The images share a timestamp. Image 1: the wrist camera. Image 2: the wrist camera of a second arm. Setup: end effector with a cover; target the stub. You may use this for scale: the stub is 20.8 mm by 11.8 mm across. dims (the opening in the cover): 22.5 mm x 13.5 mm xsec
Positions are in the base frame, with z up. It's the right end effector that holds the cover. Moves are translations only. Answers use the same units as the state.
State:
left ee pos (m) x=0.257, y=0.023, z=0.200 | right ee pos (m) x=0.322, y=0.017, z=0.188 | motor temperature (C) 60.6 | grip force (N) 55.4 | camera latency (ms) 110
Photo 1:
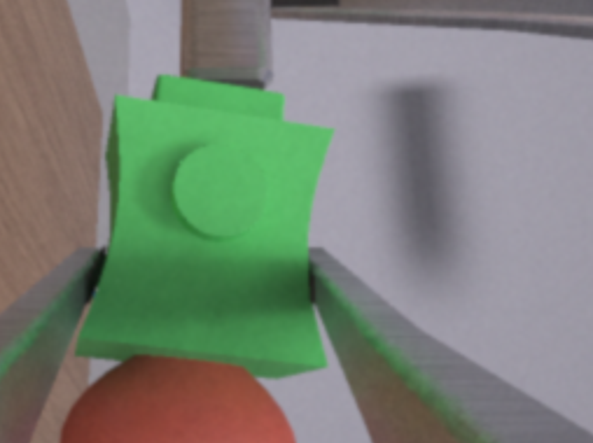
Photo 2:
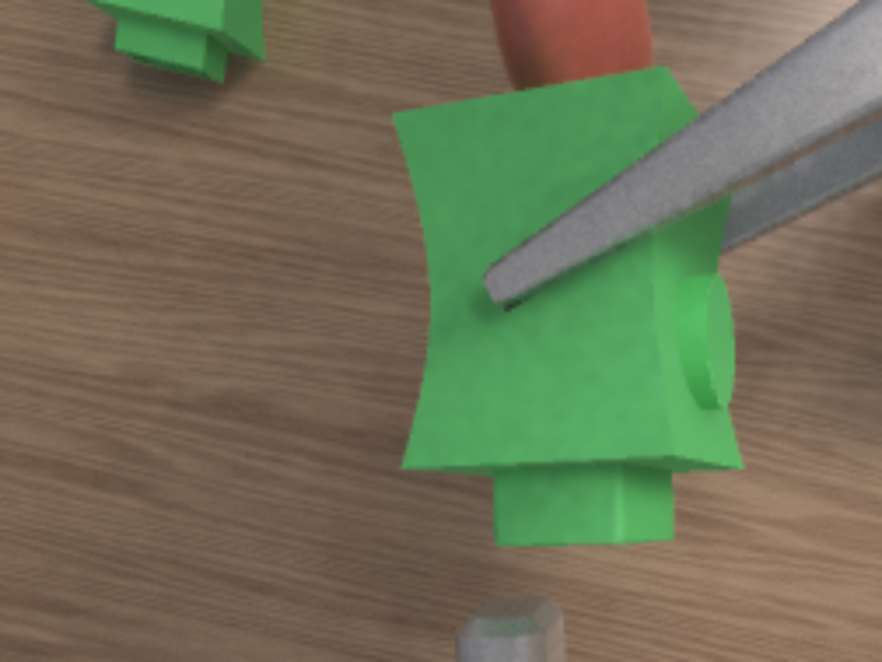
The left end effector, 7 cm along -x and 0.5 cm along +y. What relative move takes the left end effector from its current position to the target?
x=-0.070, y=0.005, z=0.000
